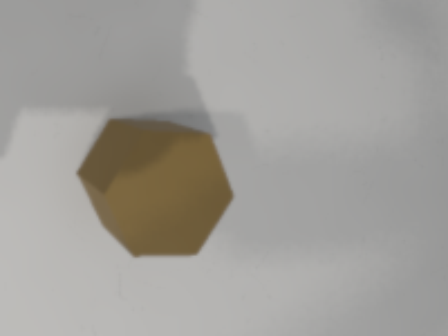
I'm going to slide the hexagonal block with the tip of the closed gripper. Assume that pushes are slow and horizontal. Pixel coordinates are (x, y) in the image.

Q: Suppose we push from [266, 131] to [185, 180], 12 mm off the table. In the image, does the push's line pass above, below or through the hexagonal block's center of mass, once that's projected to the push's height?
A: Below it

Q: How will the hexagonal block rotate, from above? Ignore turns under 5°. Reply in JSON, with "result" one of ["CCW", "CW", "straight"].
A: {"result": "CW"}
